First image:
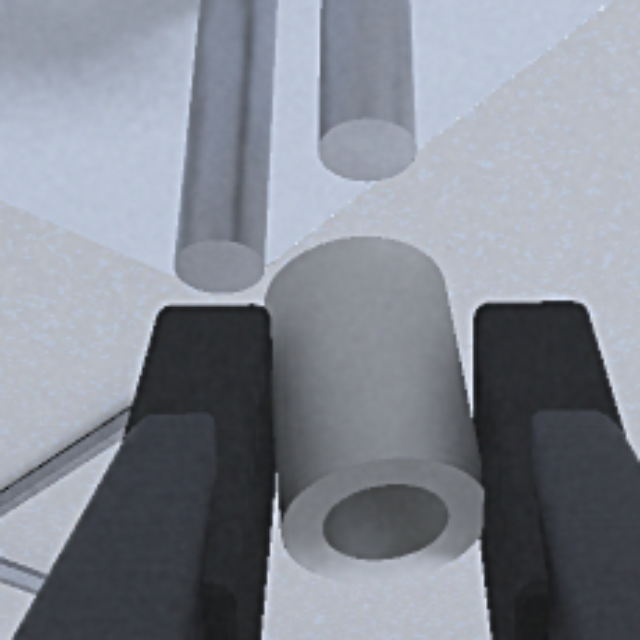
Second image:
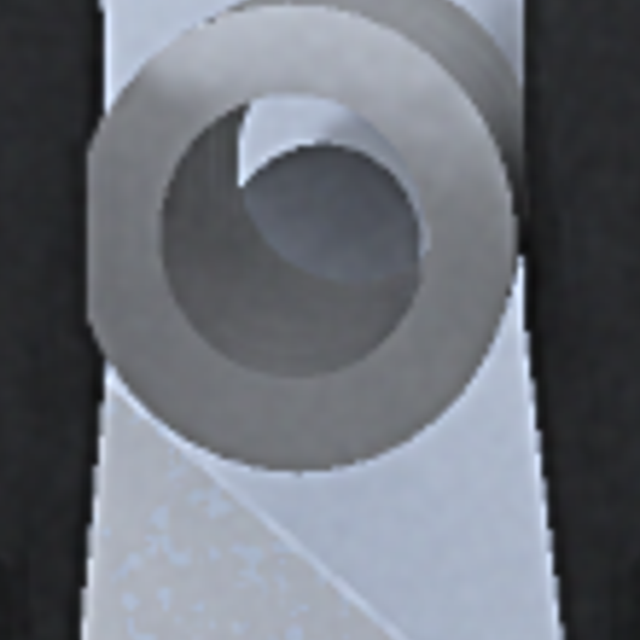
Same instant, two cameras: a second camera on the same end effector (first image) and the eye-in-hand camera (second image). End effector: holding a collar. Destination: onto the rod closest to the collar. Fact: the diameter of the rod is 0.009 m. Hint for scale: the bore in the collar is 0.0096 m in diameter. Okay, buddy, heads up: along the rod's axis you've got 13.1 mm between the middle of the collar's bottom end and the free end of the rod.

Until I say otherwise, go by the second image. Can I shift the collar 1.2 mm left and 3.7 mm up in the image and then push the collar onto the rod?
No. That move goes the wrong way. Swing the collar's tail end 6° right and 7° up in the image, pivoting on its leading end. Shift the collar 1.2 mm left and 3.7 mm down in the image. Then push it straight on.

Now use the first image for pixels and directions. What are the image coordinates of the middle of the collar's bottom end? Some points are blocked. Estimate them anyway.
[355, 297]

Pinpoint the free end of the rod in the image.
[367, 150]

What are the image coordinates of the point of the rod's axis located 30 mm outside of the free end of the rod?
[370, 460]

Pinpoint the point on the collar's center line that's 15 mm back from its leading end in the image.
[375, 447]

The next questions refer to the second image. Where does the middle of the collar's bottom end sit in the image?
[350, 162]

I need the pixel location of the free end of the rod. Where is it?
[322, 247]

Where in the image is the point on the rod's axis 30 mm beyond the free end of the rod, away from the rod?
[324, 266]

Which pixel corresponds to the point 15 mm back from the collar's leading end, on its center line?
[312, 210]

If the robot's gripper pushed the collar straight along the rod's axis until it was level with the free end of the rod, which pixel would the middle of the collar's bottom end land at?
[347, 162]

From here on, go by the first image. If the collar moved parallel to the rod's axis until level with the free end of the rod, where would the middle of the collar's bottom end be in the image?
[354, 176]
